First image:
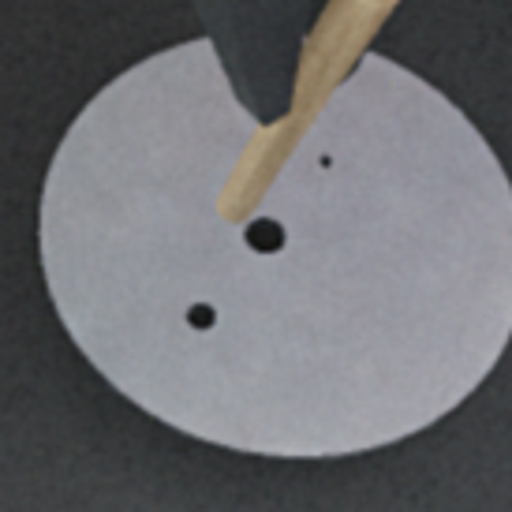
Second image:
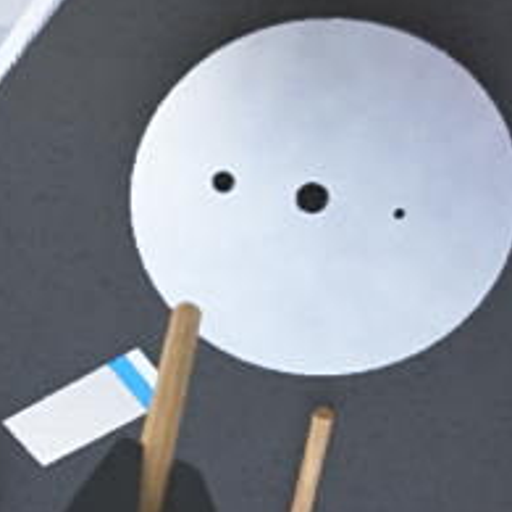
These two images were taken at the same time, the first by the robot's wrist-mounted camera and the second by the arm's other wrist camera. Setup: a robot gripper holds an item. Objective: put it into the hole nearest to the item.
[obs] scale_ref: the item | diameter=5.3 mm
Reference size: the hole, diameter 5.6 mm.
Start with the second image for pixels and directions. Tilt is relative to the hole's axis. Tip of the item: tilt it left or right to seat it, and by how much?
Left by 3°
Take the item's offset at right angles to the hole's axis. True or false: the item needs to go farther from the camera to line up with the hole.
False
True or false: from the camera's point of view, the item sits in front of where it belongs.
False
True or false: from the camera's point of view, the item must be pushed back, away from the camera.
False
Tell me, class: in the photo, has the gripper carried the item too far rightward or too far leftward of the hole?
It has carried it too far leftward.
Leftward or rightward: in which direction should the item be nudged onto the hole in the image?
Rightward
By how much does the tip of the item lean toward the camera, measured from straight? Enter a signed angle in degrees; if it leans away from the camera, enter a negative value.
8°
